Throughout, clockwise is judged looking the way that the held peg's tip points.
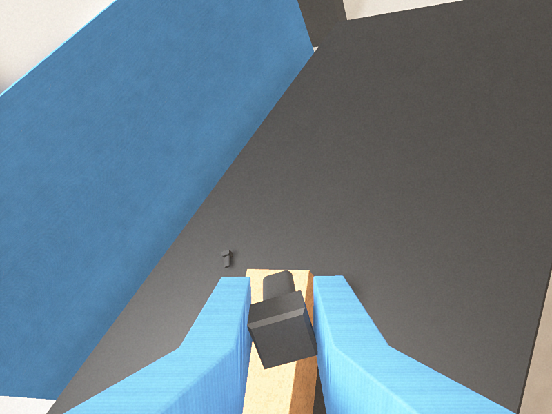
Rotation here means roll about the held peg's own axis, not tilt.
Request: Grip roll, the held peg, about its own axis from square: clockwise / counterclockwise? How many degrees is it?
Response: 16° counterclockwise
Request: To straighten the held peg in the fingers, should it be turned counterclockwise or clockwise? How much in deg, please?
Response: 16° clockwise
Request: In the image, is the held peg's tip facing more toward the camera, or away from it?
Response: away
